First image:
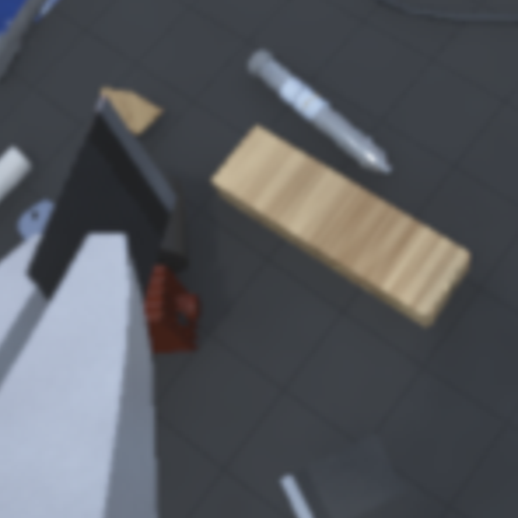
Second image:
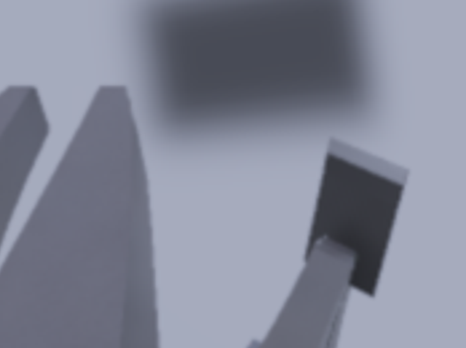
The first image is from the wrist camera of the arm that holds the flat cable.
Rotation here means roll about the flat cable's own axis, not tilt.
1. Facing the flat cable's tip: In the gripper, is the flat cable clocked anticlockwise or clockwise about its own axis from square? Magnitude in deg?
16.8° clockwise
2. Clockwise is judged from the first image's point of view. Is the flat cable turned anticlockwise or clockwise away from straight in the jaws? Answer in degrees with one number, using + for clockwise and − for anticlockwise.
-16.8
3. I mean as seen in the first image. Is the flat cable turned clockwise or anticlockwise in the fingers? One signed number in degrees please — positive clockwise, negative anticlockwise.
-16.8
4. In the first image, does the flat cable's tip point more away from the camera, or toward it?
Away
